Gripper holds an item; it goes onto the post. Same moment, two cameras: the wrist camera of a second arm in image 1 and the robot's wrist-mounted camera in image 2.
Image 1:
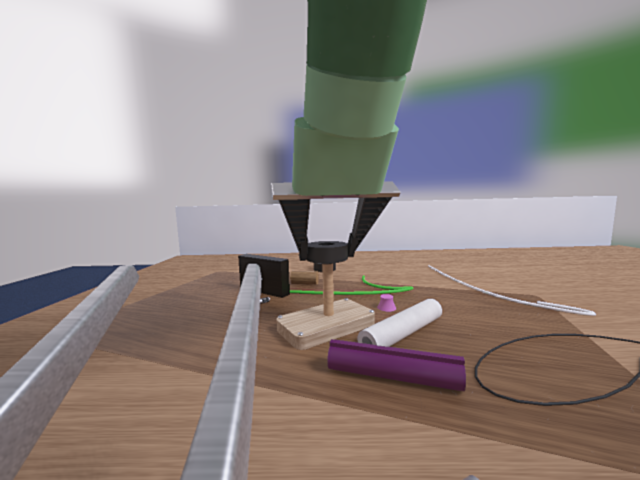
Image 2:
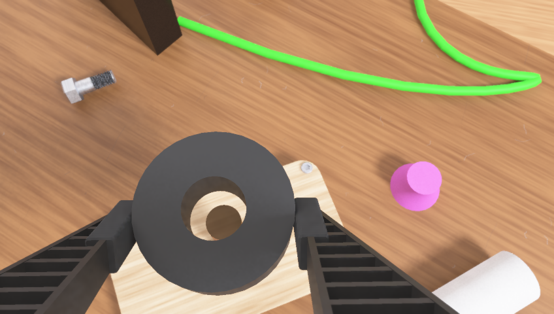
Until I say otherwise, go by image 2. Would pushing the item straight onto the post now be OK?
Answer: Yes. It's lined up and straight, so slide it straight on.

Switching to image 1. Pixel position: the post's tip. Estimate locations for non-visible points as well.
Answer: [327, 263]

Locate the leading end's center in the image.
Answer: [326, 259]

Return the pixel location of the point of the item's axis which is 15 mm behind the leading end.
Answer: [326, 246]

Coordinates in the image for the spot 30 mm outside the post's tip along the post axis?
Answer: [327, 238]

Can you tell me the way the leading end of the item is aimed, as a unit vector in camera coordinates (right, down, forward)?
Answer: [0.02, 0.99, 0.15]

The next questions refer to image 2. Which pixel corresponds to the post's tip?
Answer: [223, 222]

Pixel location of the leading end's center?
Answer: [219, 219]

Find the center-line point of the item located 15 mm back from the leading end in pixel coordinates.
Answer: [214, 209]

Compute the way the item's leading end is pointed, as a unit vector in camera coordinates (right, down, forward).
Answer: [0.00, 0.32, 0.95]

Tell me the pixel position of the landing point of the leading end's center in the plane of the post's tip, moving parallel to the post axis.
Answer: [221, 222]

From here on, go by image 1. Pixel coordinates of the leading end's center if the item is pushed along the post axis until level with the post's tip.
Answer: [327, 263]

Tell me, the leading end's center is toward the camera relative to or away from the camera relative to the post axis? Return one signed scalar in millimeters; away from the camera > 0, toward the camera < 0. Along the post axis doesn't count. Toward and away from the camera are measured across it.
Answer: -0.3
